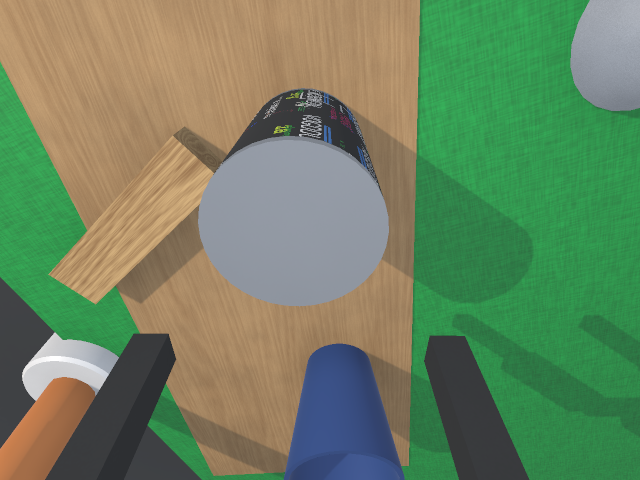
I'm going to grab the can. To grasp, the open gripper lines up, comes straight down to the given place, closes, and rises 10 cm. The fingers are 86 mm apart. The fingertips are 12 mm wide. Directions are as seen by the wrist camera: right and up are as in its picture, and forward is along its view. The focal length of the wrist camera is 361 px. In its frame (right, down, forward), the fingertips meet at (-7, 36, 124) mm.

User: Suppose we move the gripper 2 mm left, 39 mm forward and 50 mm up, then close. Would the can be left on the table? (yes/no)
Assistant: no

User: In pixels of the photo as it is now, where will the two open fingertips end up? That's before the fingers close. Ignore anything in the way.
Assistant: (204, 208) and (395, 209)

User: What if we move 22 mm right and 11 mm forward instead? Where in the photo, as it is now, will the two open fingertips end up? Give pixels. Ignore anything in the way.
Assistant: (246, 334) and (477, 336)

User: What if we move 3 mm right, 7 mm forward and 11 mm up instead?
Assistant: (190, 306) and (427, 308)

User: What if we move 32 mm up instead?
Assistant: (174, 250) and (425, 252)

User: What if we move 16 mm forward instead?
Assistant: (191, 331) and (413, 332)

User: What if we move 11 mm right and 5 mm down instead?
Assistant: (205, 356) and (457, 358)

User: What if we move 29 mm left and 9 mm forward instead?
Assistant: (106, 336) and (339, 337)

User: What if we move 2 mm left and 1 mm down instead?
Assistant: (167, 346) and (418, 348)
